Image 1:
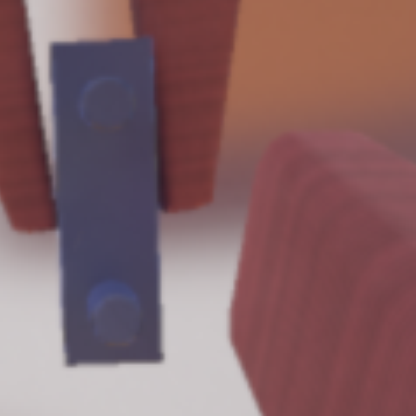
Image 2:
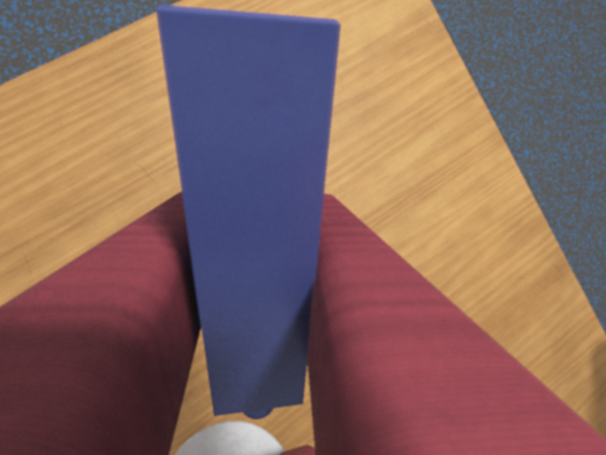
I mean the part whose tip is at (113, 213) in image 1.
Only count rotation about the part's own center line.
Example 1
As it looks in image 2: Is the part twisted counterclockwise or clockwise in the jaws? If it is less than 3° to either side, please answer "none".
counterclockwise
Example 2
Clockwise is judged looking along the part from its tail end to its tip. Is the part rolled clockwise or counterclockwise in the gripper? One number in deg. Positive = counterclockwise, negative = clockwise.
+5
